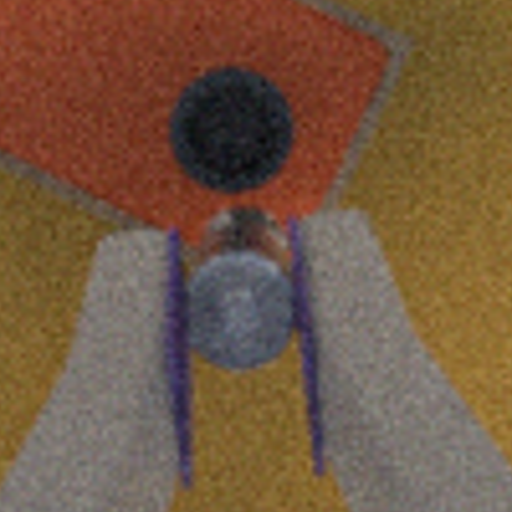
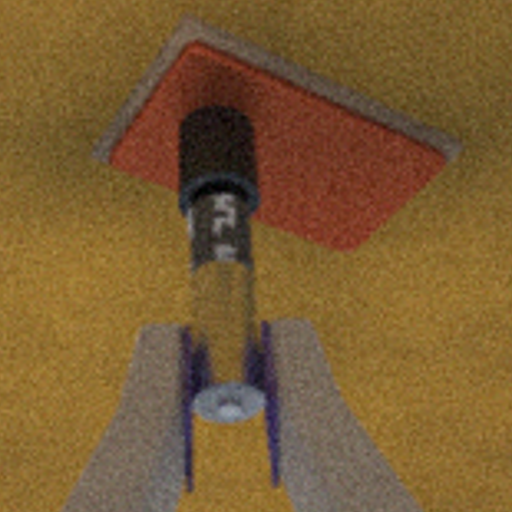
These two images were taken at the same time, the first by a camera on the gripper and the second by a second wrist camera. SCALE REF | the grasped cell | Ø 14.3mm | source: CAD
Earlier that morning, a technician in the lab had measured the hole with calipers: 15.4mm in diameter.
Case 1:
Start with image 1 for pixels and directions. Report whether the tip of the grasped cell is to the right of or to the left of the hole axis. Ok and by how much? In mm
right, 2.3 mm
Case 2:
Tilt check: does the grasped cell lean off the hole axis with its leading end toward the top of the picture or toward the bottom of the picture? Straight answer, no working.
up
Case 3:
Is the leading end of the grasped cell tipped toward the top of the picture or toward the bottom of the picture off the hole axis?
up
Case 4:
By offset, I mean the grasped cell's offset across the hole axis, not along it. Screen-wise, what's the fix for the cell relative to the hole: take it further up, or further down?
Take it further up on the screen.
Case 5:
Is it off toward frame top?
No
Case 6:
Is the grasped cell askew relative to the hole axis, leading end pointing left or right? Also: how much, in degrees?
0 degrees
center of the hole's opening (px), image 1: [231, 130]
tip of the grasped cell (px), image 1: [244, 251]
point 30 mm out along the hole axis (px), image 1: [228, 134]
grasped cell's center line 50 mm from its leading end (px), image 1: [239, 312]
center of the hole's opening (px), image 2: [219, 201]
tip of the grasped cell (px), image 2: [219, 214]
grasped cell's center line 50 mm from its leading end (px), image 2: [229, 404]
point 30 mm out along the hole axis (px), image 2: [223, 293]
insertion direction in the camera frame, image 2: [-0.05, -0.70, 0.71]
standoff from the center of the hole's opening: 21.0 mm
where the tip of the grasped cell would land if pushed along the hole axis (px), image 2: [216, 151]
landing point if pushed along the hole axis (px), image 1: [244, 237]
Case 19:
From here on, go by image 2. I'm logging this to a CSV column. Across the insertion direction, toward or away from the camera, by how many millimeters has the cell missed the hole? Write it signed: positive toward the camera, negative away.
18.9
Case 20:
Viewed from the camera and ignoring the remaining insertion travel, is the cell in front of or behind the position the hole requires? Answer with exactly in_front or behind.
in_front
